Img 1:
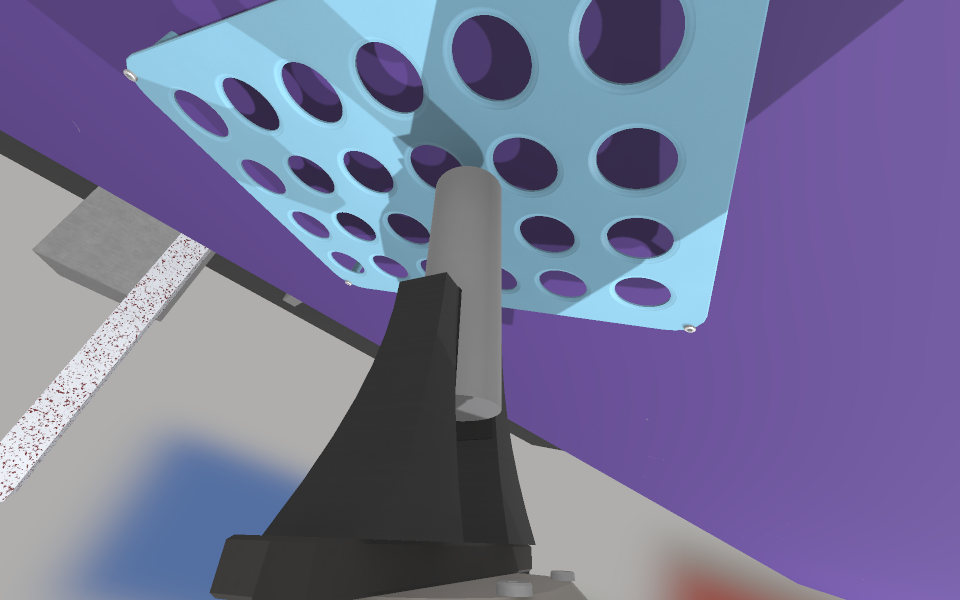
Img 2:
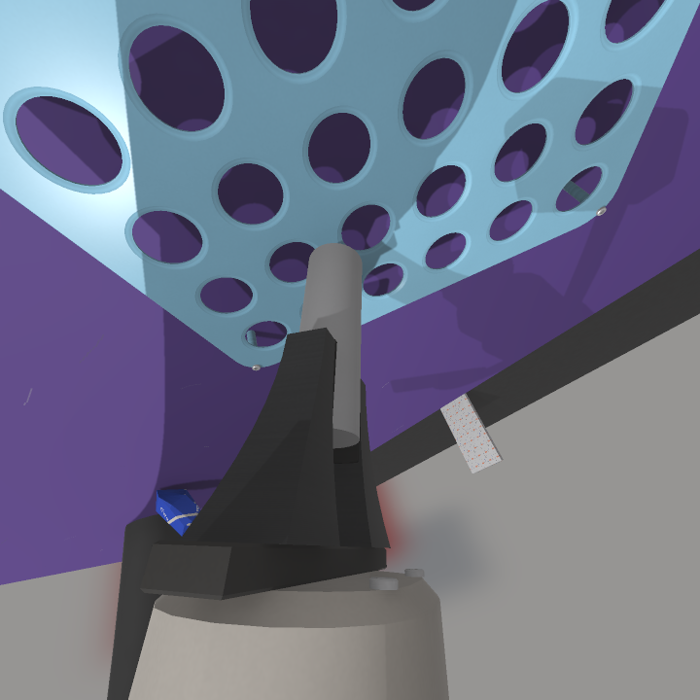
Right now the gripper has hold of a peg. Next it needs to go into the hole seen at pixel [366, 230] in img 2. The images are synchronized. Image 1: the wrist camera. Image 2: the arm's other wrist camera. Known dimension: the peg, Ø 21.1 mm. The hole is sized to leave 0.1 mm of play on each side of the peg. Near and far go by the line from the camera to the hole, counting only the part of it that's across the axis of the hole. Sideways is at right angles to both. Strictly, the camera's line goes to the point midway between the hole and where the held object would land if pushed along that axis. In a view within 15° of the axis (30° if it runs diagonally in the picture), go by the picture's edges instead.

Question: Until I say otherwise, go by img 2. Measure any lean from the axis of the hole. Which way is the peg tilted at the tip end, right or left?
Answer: Right

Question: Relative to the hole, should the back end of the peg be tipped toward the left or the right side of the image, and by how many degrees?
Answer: Toward the right side, 18 degrees

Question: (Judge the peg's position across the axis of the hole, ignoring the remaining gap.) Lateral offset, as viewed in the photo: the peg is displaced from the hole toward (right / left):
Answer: Left

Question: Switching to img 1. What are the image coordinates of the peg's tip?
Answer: [468, 192]

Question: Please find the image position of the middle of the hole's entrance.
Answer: [436, 171]

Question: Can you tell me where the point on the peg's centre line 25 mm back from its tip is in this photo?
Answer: [464, 254]

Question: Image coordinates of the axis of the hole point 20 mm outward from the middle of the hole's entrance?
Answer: [413, 214]

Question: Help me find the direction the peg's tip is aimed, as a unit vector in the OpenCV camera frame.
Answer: [0.03, -0.85, 0.52]

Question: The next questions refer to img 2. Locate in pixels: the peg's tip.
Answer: [335, 264]

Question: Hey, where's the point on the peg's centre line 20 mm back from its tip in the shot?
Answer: [332, 303]

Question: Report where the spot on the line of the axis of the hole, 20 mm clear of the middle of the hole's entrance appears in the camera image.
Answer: [383, 261]

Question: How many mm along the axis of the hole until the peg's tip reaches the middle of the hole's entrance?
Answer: 10.3 mm

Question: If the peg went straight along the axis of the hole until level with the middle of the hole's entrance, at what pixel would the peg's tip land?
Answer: [329, 248]

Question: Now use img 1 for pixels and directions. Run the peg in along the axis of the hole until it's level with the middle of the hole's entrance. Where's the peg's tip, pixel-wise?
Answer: [479, 170]

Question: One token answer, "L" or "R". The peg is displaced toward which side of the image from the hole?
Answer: R

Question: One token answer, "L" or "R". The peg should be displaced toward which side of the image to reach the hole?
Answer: L
